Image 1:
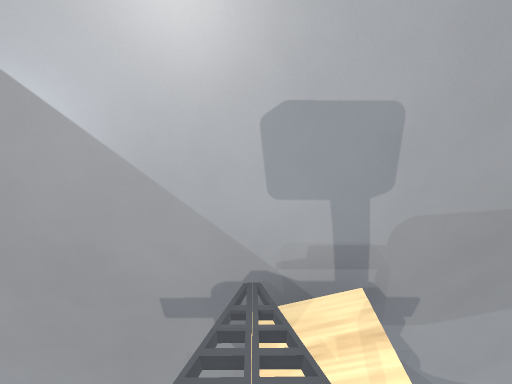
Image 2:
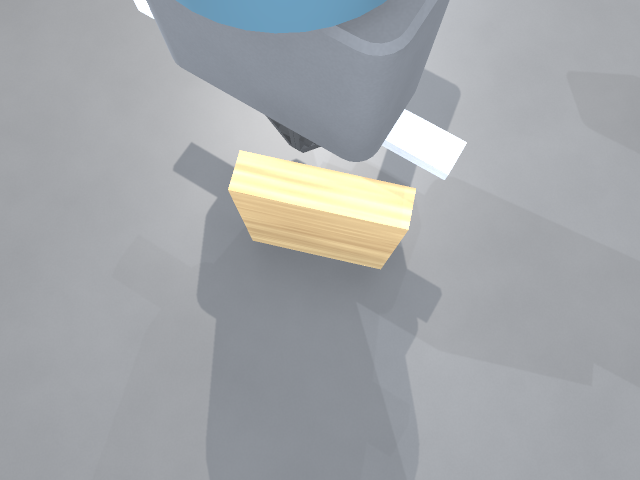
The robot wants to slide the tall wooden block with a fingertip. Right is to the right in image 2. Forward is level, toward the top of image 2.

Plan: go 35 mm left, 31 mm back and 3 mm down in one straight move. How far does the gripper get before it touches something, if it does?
About 9 mm
